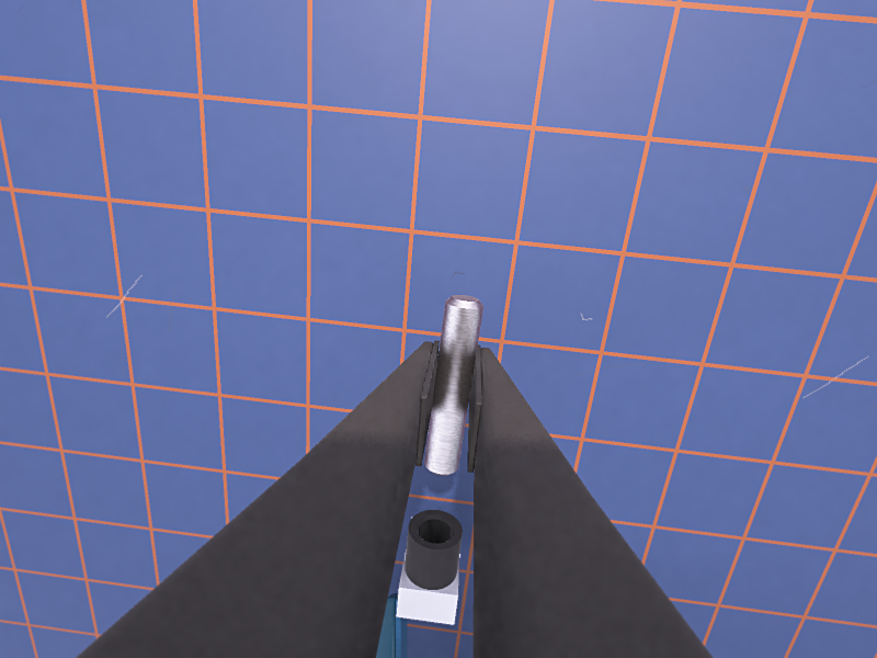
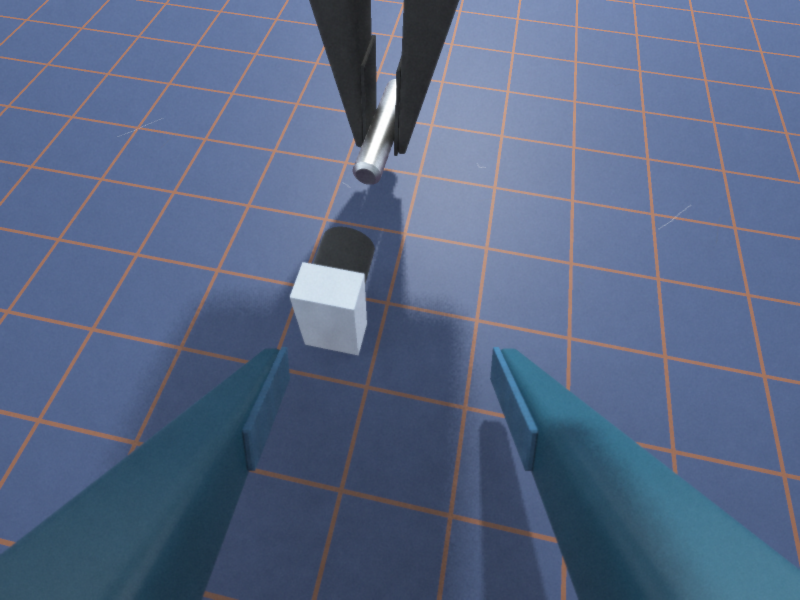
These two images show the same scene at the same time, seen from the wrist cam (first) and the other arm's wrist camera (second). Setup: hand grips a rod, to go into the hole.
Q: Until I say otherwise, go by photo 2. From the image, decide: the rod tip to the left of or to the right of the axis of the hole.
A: Left

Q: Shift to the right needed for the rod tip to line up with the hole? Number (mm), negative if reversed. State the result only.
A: 1.5

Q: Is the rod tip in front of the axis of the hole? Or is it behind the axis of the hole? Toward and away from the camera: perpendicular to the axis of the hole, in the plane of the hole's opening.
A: In front

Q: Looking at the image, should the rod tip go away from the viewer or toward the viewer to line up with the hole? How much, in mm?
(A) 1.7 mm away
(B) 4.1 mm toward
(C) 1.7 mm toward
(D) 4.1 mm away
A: D

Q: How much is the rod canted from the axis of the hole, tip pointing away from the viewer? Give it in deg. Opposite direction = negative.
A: -1.4

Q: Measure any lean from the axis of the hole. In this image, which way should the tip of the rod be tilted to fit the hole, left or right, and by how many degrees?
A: Right, 2.0 degrees

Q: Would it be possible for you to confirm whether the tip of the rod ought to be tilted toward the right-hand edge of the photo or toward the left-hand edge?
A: It ought to be tilted toward the right-hand edge.

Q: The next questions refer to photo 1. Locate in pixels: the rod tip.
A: (440, 468)

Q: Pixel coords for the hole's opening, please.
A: (435, 528)

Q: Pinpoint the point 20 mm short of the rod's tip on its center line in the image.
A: (450, 401)

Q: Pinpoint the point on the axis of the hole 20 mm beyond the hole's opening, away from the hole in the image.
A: (441, 471)

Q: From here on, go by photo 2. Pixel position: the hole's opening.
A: (348, 244)

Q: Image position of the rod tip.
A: (365, 176)

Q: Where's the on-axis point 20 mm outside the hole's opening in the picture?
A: (364, 195)

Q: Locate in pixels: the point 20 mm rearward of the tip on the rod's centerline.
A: (380, 136)

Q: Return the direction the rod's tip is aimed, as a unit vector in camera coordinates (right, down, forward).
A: [-0.23, 0.82, -0.52]

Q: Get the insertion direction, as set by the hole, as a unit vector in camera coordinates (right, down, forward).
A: [-0.21, 0.84, -0.50]

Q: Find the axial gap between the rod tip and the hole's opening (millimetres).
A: 23.9

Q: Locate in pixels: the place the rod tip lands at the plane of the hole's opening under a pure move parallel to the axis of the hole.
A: (346, 234)

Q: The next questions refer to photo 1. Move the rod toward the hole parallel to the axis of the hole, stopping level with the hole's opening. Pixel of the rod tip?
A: (432, 539)

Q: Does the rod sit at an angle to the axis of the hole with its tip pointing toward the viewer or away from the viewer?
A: Toward
